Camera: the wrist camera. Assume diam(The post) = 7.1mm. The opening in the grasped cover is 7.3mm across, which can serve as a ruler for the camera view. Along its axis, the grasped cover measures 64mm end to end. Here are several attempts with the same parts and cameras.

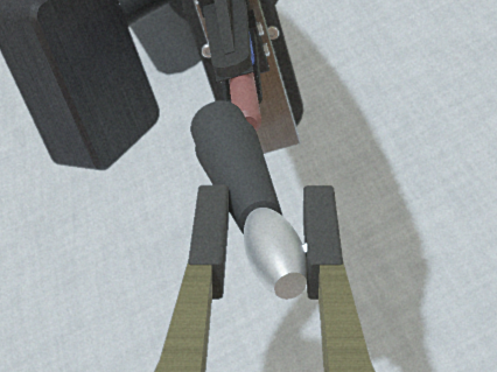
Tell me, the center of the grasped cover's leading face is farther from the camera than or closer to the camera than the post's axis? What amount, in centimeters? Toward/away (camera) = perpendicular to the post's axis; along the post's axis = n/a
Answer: 0.15 cm closer
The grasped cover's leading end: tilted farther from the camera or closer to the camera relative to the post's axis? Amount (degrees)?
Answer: 1° closer

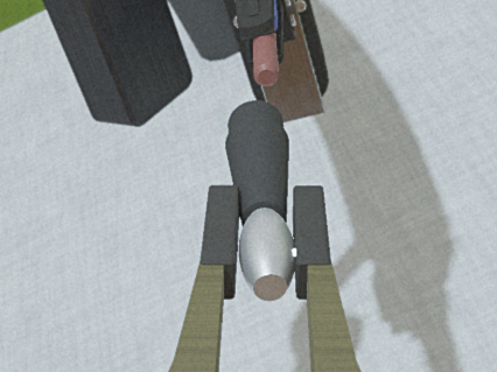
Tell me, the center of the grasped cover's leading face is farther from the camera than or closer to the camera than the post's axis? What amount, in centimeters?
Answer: 0.19 cm farther
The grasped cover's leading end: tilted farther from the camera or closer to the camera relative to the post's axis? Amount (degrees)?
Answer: 0°

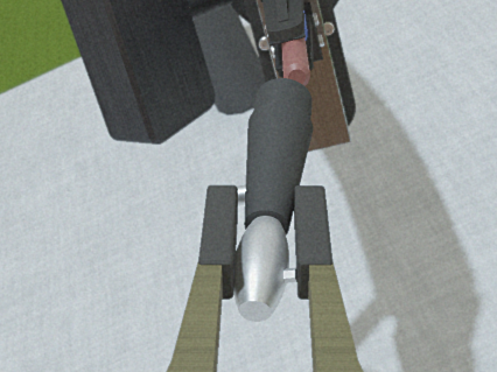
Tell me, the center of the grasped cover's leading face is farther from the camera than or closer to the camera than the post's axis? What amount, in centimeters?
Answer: 0.08 cm farther
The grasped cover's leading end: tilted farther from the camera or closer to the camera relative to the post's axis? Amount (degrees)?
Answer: 17° closer
